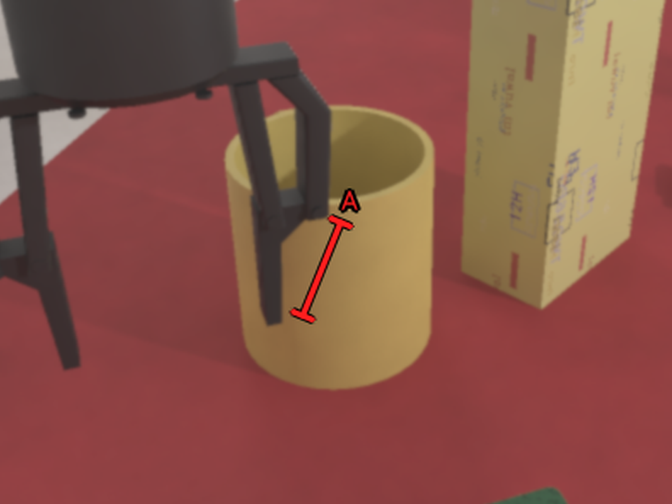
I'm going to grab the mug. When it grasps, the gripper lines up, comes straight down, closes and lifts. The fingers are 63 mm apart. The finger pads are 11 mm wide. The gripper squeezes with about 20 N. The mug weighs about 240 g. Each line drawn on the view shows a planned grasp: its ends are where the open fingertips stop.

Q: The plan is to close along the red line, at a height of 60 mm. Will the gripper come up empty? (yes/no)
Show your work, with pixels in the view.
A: Open fingertips: (302, 315) and (340, 222)
Way in: clear.
The fingers overlap it by 30 mm from their tips.
Width at the pads: 4 mm
Once gripped, the pads press on it head-on.
Weight: about 240 g
Center of mass: (330, 249), 46 mm horizontally from the middle of where it's gripped
The pads can hold that.
Answer: no
